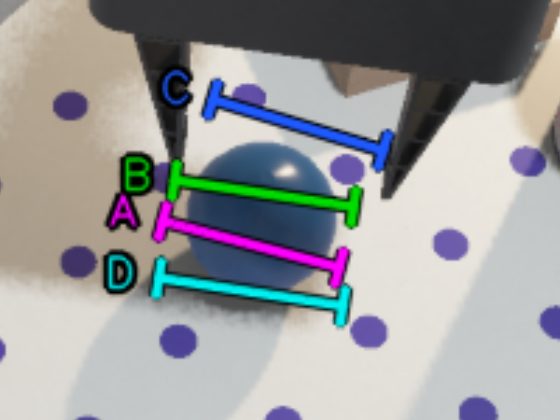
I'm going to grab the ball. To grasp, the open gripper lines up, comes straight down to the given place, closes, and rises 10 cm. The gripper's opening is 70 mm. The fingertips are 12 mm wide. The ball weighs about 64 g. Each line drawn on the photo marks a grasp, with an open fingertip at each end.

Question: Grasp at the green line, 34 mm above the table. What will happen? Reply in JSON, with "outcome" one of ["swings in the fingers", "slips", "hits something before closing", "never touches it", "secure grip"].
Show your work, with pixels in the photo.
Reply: Open fingertips: (174, 180) and (353, 206)
Way in: clear.
The fingers overlap it by 25 mm from their tips.
Width at the pads: 56 mm
Once gripped, the pads press on it about 15° from head-on.
Weight: about 64 g
Center of mass: (261, 218), 8 mm horizontally from the middle of where it's gripped
The pads can hold that.
Answer: {"outcome": "secure grip"}
